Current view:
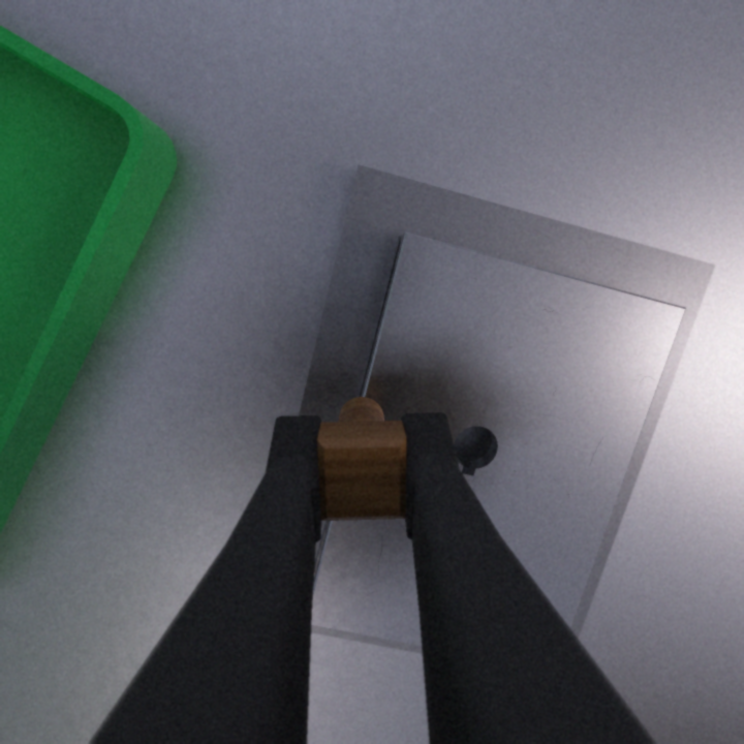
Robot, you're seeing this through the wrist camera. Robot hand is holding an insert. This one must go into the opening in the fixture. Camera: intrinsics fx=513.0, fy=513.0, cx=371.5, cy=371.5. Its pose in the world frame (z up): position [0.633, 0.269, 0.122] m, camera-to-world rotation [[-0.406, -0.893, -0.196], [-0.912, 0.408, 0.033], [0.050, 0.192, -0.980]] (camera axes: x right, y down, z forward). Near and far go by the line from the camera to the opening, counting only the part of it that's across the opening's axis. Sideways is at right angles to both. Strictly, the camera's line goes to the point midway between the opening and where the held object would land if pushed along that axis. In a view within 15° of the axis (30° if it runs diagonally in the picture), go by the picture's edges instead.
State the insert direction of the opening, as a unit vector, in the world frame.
[0.00, 0.00, -1.00]

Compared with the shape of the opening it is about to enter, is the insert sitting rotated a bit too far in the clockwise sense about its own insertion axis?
No

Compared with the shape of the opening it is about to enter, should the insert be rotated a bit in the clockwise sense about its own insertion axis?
Yes

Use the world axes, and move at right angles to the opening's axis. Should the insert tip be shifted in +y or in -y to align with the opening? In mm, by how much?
-y, 18.9 mm

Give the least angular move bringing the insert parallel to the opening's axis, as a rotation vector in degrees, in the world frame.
[2, 1, 0]

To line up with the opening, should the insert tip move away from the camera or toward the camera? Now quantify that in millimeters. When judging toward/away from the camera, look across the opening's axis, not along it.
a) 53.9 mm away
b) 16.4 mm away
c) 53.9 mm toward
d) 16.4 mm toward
b

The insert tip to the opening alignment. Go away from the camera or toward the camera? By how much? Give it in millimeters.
away, 16.4 mm

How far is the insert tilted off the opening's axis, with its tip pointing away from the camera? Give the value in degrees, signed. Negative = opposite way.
-0.5

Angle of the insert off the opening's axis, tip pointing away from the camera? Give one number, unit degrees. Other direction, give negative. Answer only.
-0.5

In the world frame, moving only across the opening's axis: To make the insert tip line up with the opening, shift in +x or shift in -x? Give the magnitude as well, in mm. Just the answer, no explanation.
-x, 16.3 mm

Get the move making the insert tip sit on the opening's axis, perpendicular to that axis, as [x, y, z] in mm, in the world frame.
[-16.3, -18.9, 0.0]

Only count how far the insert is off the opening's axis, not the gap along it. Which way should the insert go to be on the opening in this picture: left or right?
right

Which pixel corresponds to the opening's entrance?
(475, 447)

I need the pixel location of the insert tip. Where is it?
(361, 418)

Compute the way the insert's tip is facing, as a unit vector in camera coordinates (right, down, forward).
[-0.03, -0.21, 0.98]

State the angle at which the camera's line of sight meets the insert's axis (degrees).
17.4°

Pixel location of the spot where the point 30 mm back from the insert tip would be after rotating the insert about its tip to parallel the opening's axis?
(367, 476)

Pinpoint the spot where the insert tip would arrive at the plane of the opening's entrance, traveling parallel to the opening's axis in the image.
(361, 416)

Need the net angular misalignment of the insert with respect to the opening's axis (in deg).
1.8°
